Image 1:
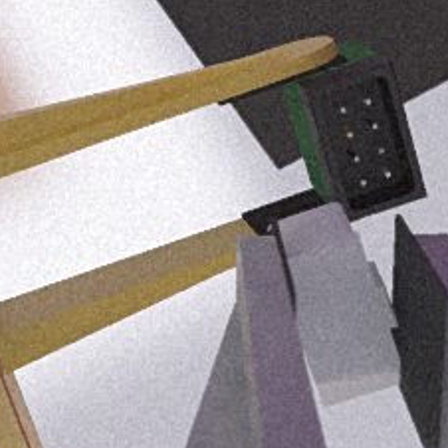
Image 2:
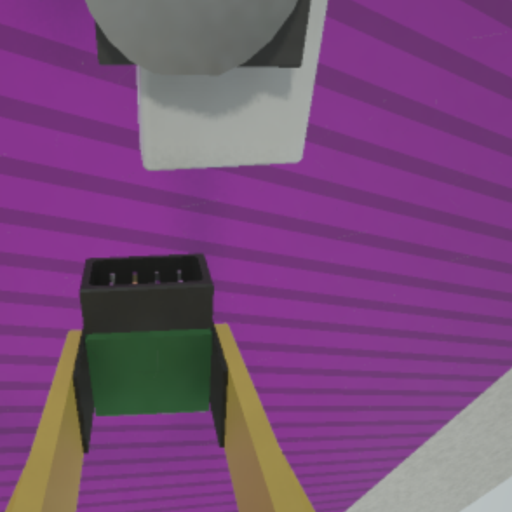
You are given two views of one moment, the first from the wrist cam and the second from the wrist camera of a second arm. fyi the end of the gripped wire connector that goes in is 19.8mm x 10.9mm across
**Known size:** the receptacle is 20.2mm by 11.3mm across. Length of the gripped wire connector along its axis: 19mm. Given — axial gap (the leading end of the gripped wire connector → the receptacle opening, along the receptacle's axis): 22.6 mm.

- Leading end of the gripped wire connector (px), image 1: (324, 273)
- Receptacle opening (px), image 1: (368, 144)
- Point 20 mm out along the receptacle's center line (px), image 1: (401, 172)
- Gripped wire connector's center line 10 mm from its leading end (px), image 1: (332, 298)
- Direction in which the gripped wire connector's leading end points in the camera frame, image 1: [0.02, -0.30, 0.95]
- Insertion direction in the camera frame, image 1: [-0.07, -0.27, 0.96]
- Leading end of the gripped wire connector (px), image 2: (216, 153)
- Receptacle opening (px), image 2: (145, 270)
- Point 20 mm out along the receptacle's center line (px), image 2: (140, 153)
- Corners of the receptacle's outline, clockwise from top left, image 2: (92, 260), (197, 255), (204, 280), (88, 286)
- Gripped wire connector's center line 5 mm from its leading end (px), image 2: (219, 111)
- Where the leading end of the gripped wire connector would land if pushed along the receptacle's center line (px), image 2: (210, 306)
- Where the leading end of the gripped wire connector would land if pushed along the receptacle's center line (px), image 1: (295, 231)
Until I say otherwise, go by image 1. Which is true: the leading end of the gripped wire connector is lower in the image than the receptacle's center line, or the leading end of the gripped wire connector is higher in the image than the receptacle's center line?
Lower
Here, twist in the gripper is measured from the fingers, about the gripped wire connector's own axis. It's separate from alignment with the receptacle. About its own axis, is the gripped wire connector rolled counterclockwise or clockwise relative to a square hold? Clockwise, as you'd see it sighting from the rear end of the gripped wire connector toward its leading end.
Counterclockwise
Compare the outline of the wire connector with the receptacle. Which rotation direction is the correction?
Clockwise
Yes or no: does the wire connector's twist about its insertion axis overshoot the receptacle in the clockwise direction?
No
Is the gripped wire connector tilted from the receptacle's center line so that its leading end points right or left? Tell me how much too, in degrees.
5° right
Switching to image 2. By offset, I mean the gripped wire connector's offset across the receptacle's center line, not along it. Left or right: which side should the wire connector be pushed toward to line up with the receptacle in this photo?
left
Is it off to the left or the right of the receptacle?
right
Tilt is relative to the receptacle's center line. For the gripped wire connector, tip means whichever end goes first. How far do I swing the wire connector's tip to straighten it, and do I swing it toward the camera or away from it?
5°, toward the camera
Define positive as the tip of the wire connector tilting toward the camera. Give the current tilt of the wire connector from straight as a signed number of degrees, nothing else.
-5
